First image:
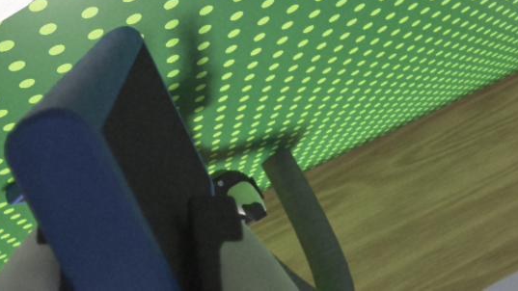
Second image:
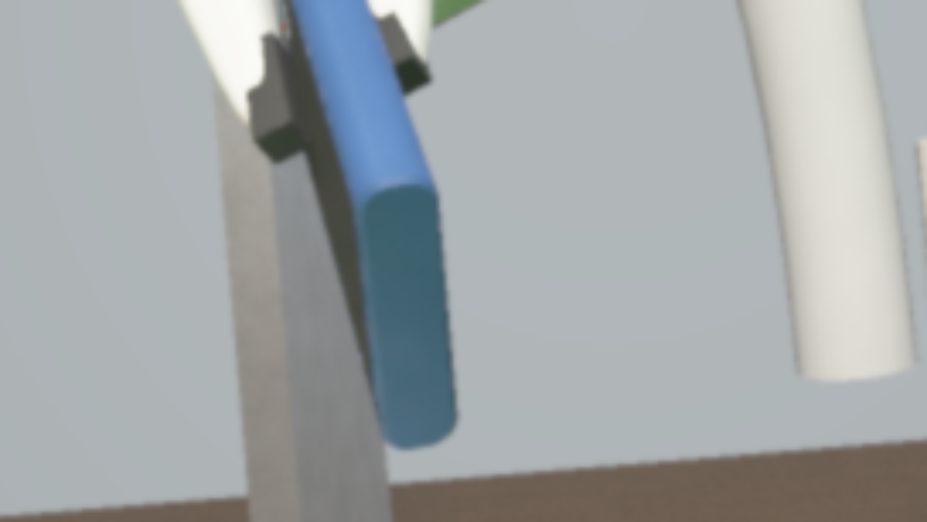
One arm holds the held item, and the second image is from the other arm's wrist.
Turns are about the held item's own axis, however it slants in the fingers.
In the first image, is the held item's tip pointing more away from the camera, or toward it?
away
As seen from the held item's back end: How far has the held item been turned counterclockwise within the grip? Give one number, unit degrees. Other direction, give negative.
25.3
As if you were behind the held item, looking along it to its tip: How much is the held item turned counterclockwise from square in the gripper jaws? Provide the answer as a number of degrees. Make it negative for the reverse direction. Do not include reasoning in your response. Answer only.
25.3
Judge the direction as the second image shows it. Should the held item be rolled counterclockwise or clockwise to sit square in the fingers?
counterclockwise
